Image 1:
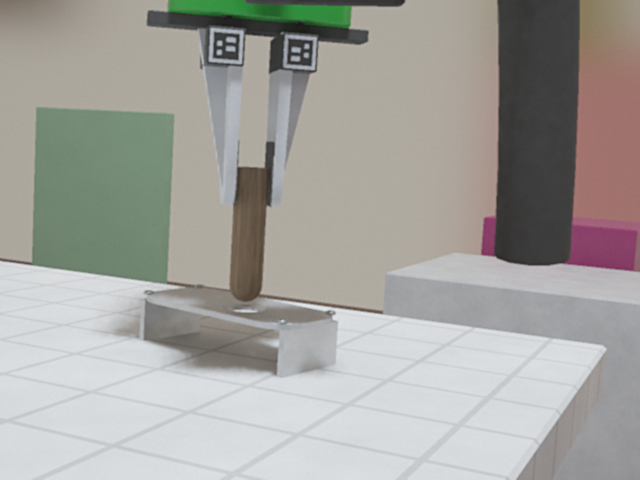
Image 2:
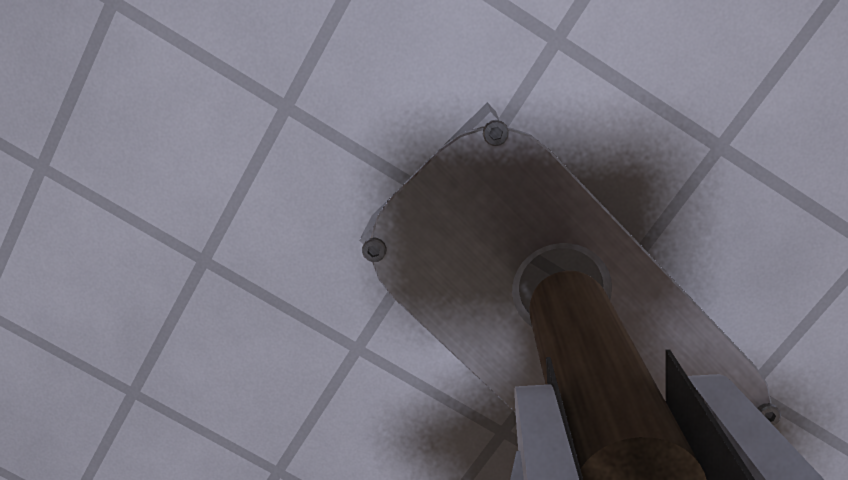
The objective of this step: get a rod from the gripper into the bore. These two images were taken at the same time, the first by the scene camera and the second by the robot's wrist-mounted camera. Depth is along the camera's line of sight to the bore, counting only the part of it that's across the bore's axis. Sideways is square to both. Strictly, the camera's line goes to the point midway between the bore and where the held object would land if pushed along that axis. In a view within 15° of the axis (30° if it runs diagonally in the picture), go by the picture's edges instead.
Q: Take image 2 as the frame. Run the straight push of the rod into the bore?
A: Yes. It's lined up and straight, so push it straight in.
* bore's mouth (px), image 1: (244, 307)
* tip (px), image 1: (245, 301)
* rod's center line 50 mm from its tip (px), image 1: (250, 199)
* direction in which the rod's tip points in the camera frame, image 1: [-0.06, 0.99, 0.10]
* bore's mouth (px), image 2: (561, 290)
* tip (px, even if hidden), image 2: (563, 295)
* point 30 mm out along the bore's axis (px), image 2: (585, 351)
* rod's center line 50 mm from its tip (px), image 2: (612, 424)
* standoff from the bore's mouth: 3.2 mm
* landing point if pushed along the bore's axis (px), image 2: (561, 290)
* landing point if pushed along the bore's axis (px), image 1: (244, 307)

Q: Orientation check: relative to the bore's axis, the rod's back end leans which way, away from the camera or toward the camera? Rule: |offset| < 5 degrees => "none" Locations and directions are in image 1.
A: none
